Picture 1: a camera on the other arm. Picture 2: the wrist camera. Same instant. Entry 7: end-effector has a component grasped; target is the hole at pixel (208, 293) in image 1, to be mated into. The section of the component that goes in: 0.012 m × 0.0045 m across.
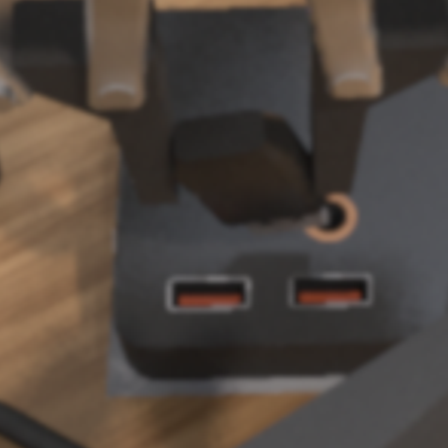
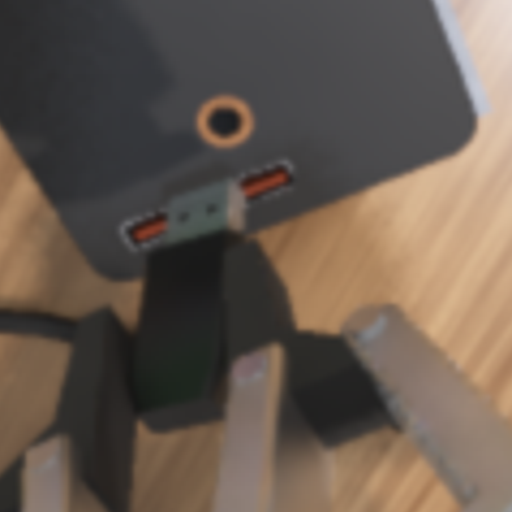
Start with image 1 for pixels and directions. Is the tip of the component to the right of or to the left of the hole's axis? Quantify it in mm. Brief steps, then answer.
Leading end at [290, 217], hole at [208, 293]
Gap along the axis ≈ 11.0 mm
Pushed straight in, it lands at [293, 249]
Its miss has a component of 91.0 px to the right
Scale that way ≈ 6.17 px/mm
Offset = 91.0 / 6.17 = 14.7 mm
So: 14.7 mm right

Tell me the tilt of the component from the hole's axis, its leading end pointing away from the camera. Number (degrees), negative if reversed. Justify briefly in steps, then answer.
Leading end at [290, 217]
30 mm back along its center line: [241, 161]
If it were straight, that would be at [279, 117]
The difference has a component of 33.3 px nearer to the camera
At about 6.06 px/mm, that's 33.3 / 6.06 = 5.5 mm
Its back end leans asin(5.5 / 30) = 11° that way, so its leading end points further from the camera
So: 11

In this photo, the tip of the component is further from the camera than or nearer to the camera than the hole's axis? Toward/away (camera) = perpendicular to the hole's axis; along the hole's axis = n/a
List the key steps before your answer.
Image 1: leading end at [290, 217], hole at [208, 293]
Image 2: leading end at [207, 196], hole at [158, 225]
Let g be the gap along the axis, d the offset away from image 1's camera, and s the offset to the right in image 1
s ≈ 14.8 mm
In image 1 it looks 9.0 mm out along the axis: 0.44 g + 0.89 d - 0.05 s = 9.0
In image 2 it looks -5.6 mm out along the axis: 0.55 g - 0.63 d - 0.55 s = -5.6
Solving: g = 11.0 mm, d = 5.5 mm
So: further
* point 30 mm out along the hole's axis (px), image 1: [189, 204]
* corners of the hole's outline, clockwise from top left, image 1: [170, 281], [247, 279], [246, 306], [169, 308]
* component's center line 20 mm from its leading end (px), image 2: [195, 292]
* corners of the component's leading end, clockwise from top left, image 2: [169, 198], [233, 177], [246, 194], [182, 214]
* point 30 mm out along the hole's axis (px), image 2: [147, 330]
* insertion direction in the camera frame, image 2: [0.02, -0.56, 0.83]
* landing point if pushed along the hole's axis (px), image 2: [208, 162]
